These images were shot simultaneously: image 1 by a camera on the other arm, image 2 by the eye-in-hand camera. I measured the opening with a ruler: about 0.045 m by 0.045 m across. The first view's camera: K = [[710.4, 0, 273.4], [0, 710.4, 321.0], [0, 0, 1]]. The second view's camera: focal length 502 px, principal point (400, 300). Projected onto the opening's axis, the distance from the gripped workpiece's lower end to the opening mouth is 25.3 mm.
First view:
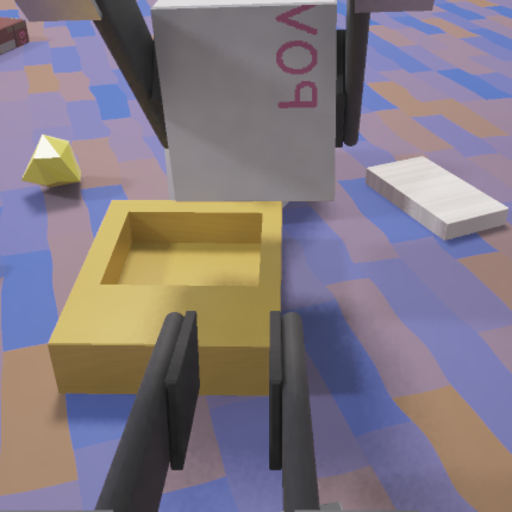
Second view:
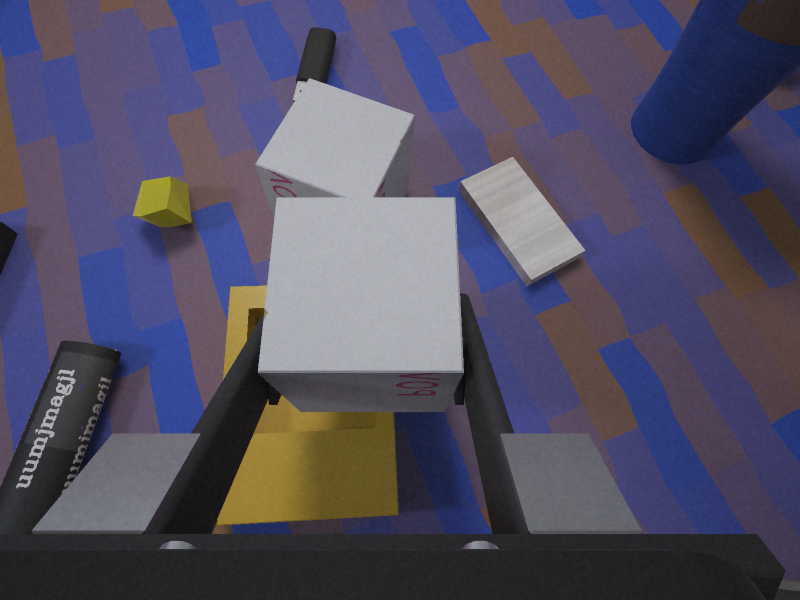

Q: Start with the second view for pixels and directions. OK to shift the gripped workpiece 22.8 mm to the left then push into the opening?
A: No. Tilt the gripped workpiece's upper end 2.5° to the right, pivoting on its leading end. Twist it 3.0° anticlockwise, as seen from its upper end. Then make that move, and push it straight in.
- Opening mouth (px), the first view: (187, 245)
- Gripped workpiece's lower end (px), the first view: (261, 169)
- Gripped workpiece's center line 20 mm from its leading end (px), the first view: (257, 100)
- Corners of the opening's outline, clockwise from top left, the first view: (128, 211), (262, 212), (258, 286), (99, 284)
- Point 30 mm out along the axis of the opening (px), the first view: (180, 153)
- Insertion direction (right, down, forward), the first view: [0.00, 0.81, 0.58]
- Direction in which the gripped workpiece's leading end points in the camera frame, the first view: [0.04, 0.82, 0.58]
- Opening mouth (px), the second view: (309, 365)
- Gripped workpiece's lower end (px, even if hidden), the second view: (374, 343)
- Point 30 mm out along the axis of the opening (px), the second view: (297, 340)
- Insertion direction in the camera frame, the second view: [-0.04, 0.37, 0.93]
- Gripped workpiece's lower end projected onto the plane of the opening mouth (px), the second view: (374, 363)
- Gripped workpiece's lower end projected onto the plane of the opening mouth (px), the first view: (261, 246)
